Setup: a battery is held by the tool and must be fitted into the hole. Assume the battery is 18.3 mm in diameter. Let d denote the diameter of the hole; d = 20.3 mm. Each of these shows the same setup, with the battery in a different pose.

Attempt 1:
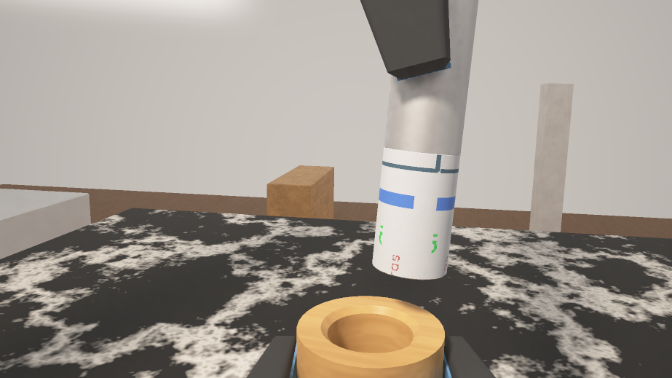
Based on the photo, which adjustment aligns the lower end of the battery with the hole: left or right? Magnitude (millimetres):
left, 9 mm
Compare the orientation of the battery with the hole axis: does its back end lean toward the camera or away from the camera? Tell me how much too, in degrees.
away, 3 deg
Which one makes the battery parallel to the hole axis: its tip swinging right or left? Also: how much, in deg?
right, 4 deg
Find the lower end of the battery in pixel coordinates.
(409, 268)
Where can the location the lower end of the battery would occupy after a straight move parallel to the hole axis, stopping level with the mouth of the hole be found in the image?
(407, 313)
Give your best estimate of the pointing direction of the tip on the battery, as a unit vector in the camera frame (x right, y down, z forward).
[-0.09, 0.99, 0.11]

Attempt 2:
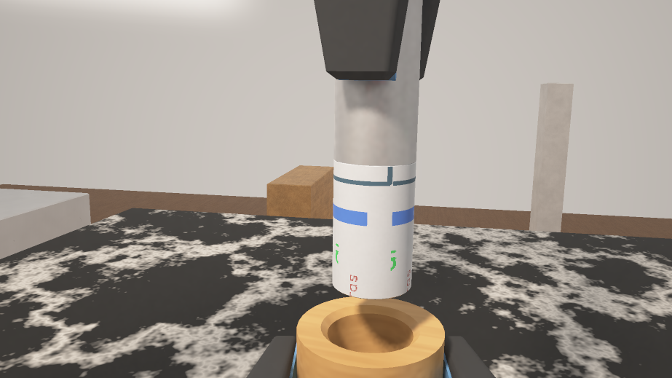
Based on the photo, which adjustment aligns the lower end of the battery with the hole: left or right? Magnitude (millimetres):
0 mm
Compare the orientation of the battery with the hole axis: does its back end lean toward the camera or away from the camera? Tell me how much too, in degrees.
0 deg
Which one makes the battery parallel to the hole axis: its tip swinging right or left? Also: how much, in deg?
0 deg
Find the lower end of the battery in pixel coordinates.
(371, 283)
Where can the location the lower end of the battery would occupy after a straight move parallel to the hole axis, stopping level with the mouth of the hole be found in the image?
(370, 326)
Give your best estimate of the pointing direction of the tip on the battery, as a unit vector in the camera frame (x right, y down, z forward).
[-0.02, 0.99, 0.16]

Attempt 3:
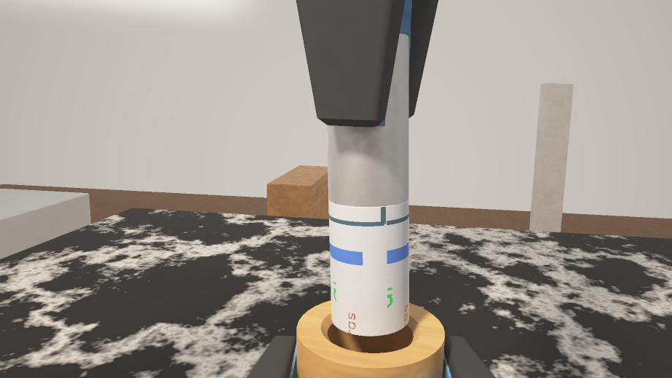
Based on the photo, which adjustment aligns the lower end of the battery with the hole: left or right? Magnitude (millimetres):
0 mm
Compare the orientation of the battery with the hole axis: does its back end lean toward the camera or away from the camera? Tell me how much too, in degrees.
away, 1 deg
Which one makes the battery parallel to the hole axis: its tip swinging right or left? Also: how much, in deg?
left, 2 deg
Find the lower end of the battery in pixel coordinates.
(370, 318)
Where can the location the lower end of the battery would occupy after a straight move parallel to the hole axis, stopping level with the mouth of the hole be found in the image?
(370, 325)
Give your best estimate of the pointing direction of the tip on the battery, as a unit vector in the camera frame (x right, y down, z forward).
[0.02, 0.99, 0.14]

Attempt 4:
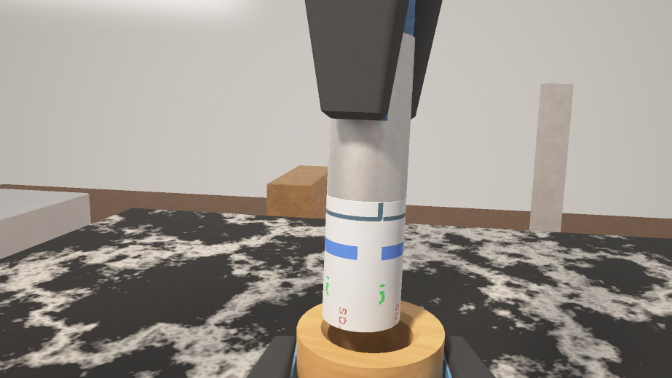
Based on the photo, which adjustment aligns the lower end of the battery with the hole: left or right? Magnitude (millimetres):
right, 2 mm
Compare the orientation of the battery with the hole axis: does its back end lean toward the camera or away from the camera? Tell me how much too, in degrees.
away, 3 deg
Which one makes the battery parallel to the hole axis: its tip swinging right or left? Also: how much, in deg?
right, 1 deg
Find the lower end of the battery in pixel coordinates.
(360, 316)
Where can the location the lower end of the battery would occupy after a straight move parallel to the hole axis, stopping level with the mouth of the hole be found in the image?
(360, 325)
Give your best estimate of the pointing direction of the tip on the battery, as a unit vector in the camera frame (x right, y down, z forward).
[-0.04, 0.99, 0.10]
